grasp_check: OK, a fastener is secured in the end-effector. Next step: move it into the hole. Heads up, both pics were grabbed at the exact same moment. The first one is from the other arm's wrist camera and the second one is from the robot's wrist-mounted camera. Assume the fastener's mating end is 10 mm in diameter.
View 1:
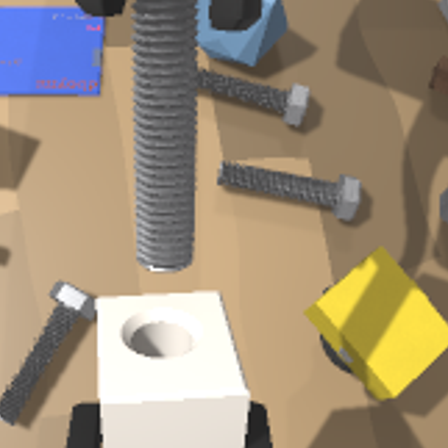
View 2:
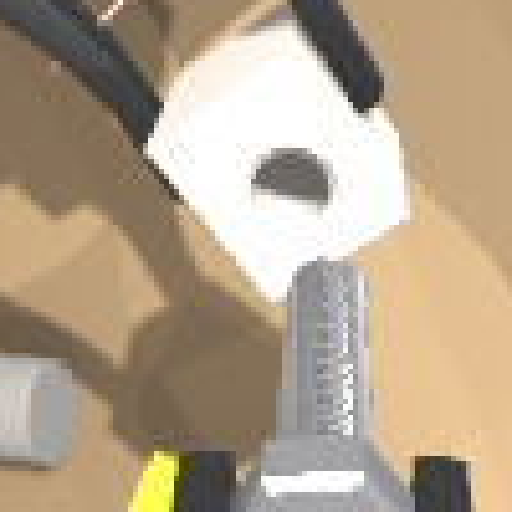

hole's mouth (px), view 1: (161, 332)
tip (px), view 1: (165, 258)
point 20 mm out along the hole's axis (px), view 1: (161, 224)
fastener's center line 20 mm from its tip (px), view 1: (165, 149)
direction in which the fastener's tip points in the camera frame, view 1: [0.00, 0.81, 0.59]
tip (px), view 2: (327, 290)
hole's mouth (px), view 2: (289, 195)
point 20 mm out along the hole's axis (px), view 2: (282, 262)
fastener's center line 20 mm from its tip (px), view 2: (325, 369)
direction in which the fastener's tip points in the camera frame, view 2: [0.01, -0.46, 0.89]
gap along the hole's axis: 7 mm
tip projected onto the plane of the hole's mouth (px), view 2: (328, 264)
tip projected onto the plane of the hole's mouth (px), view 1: (165, 294)
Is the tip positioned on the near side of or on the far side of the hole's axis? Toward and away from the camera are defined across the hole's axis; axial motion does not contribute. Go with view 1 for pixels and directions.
far side
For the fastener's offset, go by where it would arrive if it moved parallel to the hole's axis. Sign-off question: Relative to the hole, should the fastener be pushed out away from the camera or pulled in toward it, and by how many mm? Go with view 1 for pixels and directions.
In toward the camera, 11 mm
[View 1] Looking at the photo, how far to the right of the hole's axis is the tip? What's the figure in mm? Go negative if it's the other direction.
1
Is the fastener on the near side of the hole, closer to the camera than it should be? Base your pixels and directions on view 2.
No
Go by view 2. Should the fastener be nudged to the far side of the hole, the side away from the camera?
No
